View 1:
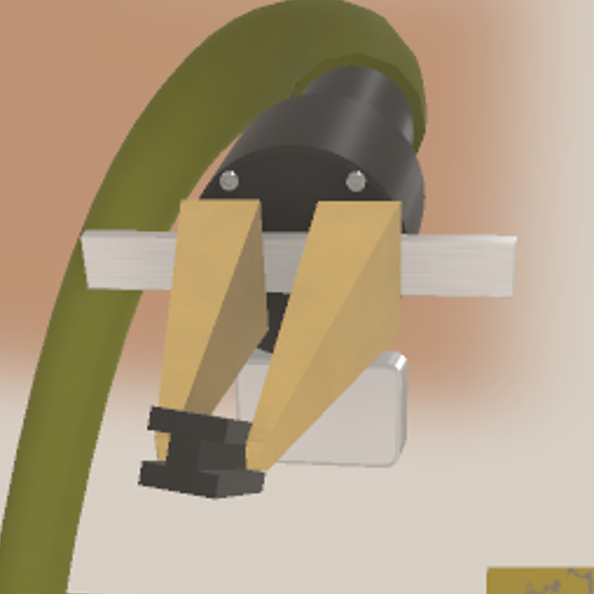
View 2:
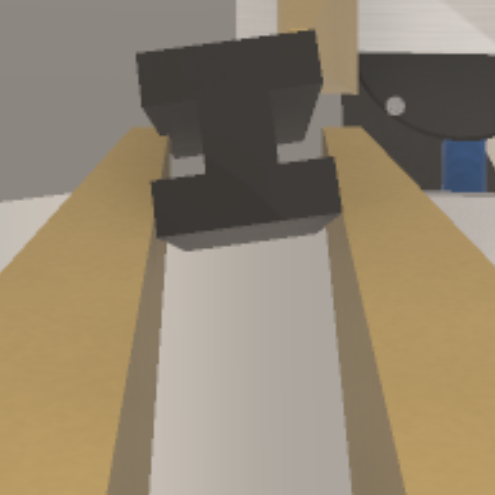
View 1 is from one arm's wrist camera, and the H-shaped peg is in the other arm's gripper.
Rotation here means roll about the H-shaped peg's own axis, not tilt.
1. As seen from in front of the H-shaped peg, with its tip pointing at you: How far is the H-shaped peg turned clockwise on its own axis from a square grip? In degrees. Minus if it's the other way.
+7
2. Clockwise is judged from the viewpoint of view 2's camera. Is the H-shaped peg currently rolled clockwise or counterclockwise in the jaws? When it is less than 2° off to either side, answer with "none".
counterclockwise
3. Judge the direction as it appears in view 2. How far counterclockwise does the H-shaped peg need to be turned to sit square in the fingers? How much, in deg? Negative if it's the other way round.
-7
